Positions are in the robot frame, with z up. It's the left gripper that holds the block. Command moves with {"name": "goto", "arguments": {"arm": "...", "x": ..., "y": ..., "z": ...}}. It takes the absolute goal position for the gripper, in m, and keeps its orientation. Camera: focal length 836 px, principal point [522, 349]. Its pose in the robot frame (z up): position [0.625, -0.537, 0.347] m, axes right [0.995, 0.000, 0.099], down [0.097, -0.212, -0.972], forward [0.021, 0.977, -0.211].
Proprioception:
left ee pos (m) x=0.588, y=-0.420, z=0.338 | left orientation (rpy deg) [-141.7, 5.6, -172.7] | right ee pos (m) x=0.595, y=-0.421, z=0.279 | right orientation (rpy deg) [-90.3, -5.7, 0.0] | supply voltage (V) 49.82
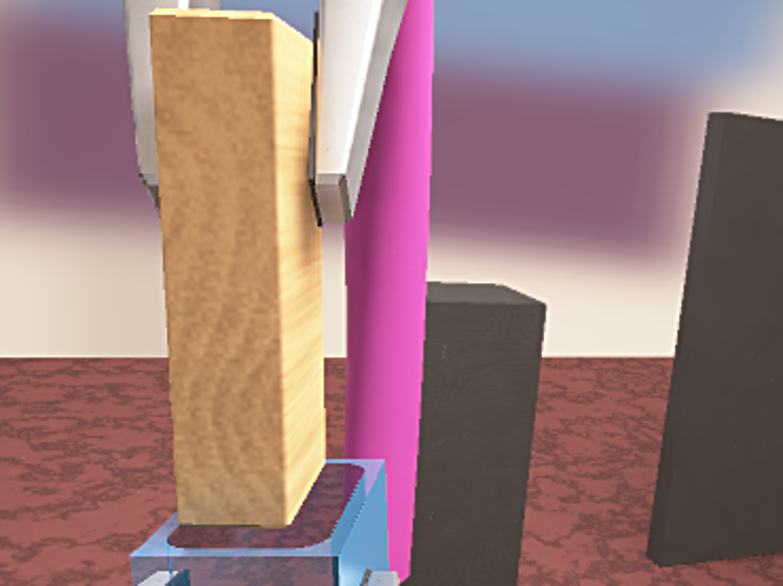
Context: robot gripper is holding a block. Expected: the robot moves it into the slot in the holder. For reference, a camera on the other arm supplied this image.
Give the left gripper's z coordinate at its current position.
0.338
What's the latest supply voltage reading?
49.82 V
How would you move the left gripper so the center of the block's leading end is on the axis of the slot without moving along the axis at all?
{"name": "goto", "arguments": {"arm": "left", "x": 0.591, "y": -0.421, "z": 0.338}}
